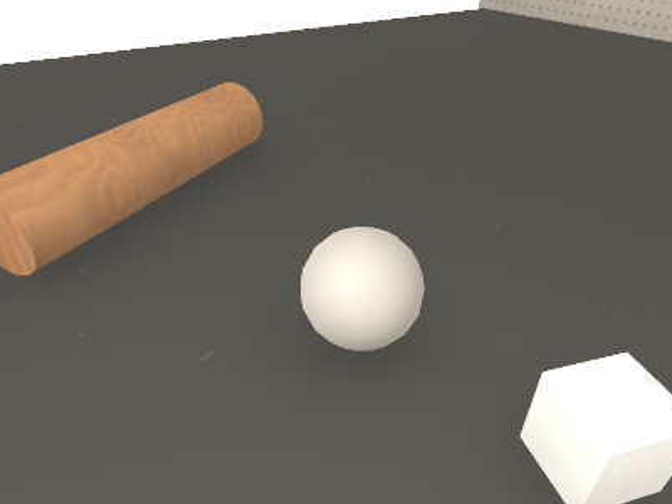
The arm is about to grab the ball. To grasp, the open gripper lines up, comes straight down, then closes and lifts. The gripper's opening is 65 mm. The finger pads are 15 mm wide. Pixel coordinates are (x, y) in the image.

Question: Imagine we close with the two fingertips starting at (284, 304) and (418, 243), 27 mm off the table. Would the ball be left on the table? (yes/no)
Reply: no
